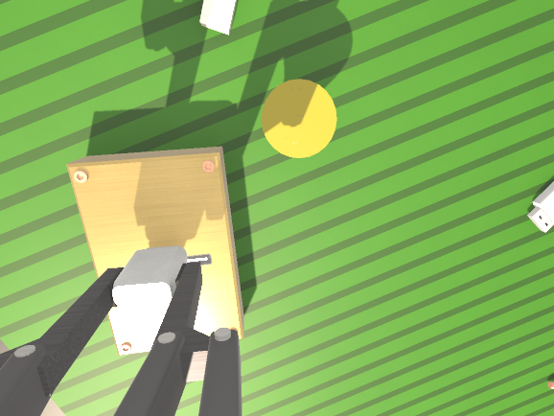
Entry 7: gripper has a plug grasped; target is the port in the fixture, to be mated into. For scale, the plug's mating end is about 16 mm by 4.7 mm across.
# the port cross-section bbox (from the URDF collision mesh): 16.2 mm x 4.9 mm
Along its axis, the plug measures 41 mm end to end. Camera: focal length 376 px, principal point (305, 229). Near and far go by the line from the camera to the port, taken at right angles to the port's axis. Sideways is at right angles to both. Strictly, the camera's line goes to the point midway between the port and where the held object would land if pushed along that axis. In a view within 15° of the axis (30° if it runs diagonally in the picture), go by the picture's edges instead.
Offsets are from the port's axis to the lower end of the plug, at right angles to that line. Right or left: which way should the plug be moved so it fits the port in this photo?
right
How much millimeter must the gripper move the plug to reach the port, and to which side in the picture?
14.3 mm to the right
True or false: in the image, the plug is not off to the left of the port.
False
